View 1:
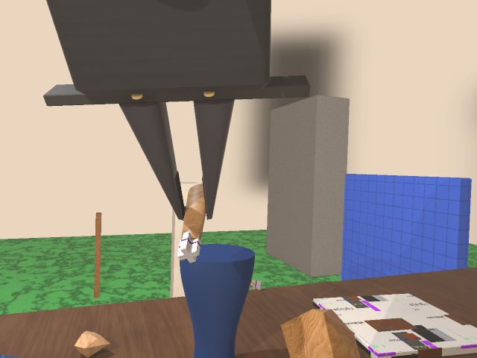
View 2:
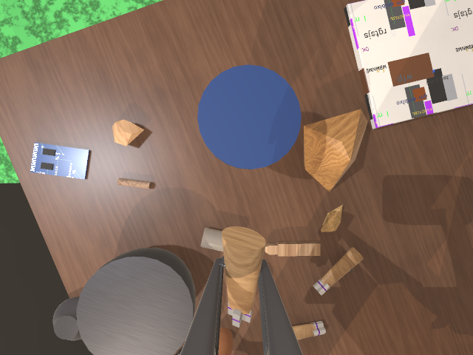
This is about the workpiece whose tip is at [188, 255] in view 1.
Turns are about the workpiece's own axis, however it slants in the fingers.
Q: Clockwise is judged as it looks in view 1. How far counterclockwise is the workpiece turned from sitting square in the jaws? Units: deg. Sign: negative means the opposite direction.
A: 20
